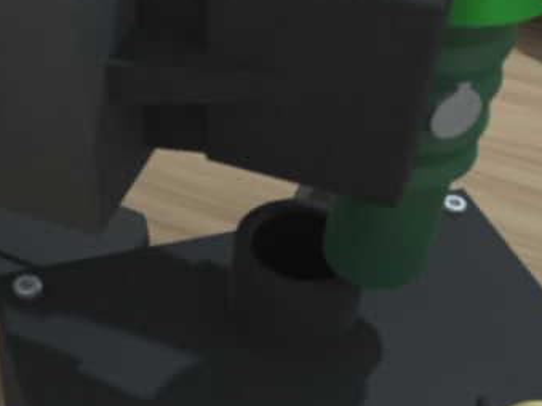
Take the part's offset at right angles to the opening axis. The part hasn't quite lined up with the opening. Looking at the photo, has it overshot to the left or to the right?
It has overshot to the right.
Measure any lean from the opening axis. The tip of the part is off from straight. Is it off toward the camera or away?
away
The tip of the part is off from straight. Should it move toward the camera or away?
toward
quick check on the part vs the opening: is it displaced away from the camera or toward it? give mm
toward the camera, 0.6 mm
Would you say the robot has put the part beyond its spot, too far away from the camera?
No
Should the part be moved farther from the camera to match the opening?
Yes
